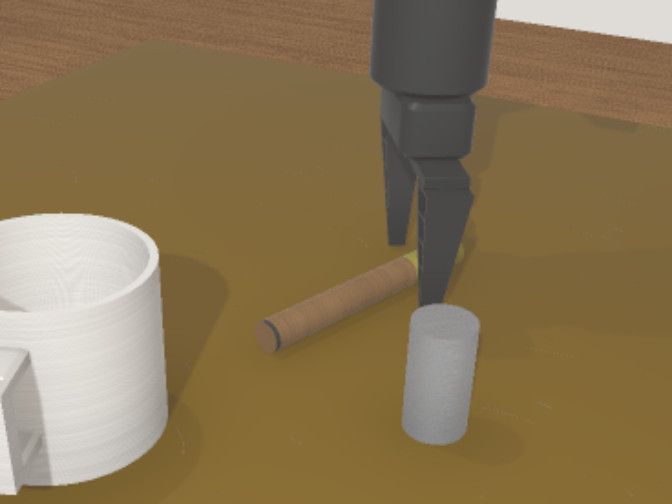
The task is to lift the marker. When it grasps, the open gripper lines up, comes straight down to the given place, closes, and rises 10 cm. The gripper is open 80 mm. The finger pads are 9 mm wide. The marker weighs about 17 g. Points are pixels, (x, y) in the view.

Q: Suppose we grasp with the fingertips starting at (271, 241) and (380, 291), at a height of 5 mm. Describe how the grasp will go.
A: A finger hits the marker on the way in.
